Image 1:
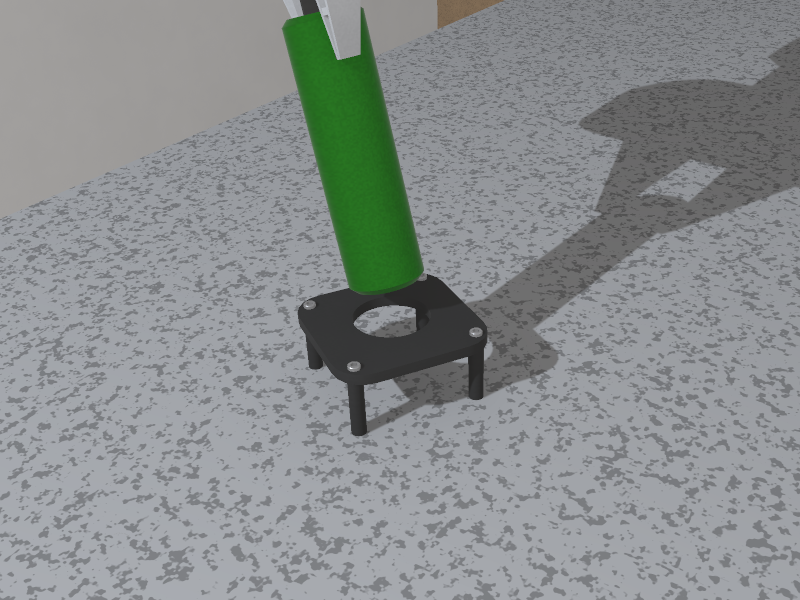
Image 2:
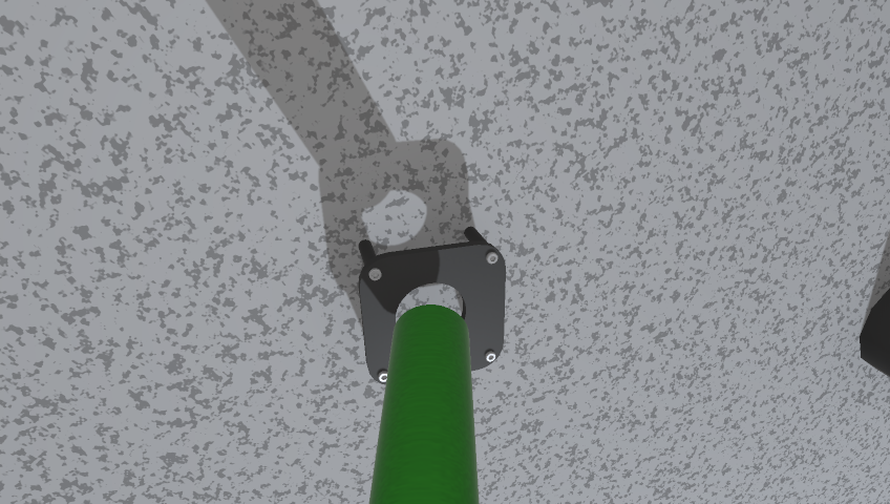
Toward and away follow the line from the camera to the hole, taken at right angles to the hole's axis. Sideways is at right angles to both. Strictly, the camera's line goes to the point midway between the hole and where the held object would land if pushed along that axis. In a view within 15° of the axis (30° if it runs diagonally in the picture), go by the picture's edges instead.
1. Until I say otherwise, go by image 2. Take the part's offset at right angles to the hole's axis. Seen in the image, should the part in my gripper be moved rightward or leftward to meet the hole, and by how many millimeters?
Rightward, 2.4 mm
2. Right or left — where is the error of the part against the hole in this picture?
Left
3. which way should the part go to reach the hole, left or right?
right
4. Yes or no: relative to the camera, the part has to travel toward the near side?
No
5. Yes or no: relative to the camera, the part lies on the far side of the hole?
No
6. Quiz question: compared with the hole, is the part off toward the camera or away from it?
Toward it
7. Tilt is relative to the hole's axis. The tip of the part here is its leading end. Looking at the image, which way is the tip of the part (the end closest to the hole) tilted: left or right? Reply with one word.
right
